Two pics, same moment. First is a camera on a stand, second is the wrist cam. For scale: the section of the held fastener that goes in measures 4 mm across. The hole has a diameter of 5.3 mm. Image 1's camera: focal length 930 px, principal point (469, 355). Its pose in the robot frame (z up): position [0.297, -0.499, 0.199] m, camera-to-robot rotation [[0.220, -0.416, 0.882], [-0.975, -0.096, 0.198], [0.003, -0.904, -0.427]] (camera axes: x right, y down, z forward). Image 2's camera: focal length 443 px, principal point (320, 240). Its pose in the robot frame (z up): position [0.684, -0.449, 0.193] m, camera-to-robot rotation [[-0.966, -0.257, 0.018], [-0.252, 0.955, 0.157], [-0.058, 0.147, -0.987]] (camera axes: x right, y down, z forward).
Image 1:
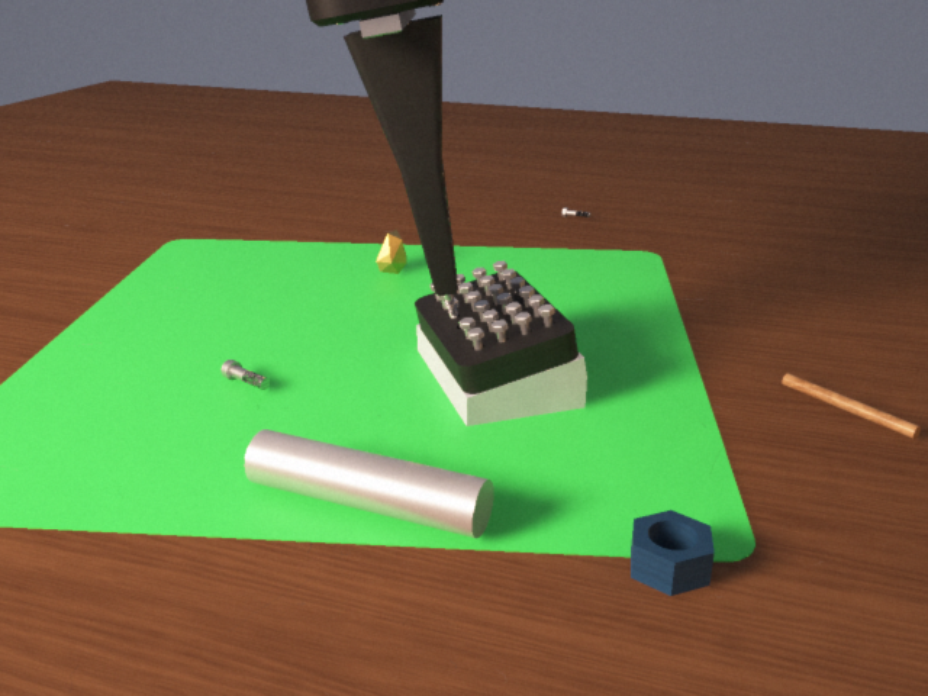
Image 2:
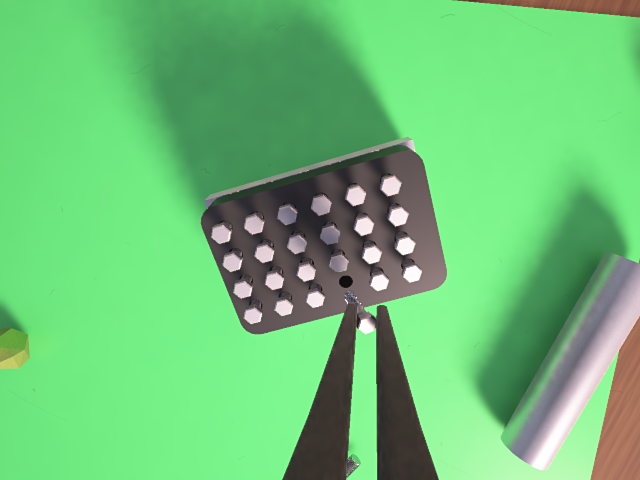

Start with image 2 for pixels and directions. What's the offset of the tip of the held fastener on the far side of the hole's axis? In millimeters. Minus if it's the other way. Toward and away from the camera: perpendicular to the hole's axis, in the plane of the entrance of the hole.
2.3

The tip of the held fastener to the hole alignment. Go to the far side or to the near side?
near side

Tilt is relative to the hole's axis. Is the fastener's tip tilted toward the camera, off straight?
Yes.

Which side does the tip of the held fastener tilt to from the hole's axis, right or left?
left

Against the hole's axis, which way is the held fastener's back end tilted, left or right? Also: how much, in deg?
14 degrees right
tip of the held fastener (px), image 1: (454, 314)
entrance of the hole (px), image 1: (462, 326)
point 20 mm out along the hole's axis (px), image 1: (453, 287)
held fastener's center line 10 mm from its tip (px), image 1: (449, 298)
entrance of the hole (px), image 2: (345, 281)
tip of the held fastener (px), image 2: (349, 295)
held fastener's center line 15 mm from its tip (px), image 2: (362, 316)
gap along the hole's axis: 6.8 mm
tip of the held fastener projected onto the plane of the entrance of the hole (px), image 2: (347, 287)
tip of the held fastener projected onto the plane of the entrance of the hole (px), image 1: (457, 328)
